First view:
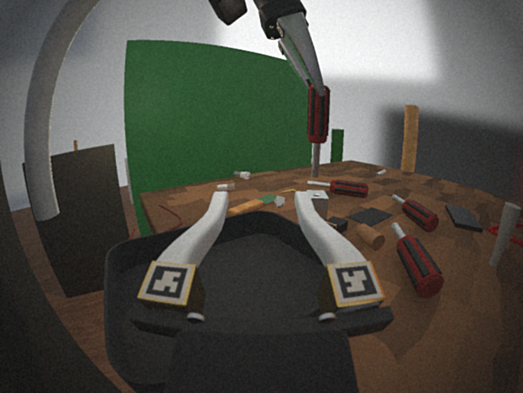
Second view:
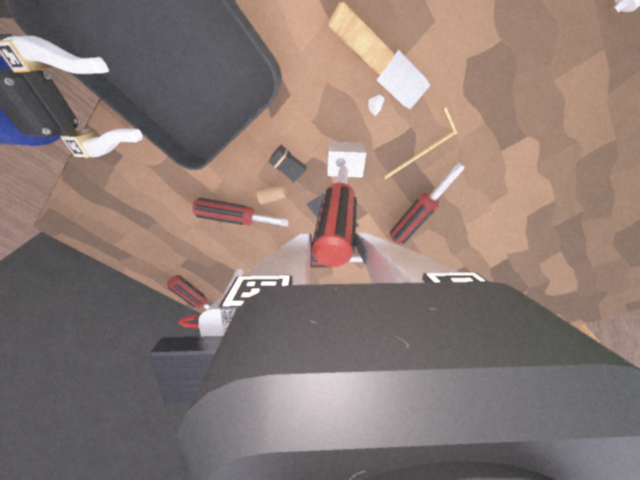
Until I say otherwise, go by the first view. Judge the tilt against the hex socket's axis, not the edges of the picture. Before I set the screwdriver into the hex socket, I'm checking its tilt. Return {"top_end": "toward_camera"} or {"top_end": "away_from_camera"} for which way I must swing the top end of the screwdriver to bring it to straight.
{"top_end": "away_from_camera"}

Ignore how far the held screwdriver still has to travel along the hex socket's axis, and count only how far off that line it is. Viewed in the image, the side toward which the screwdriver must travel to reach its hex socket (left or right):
Right

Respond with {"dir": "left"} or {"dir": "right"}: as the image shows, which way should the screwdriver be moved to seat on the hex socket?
{"dir": "right"}
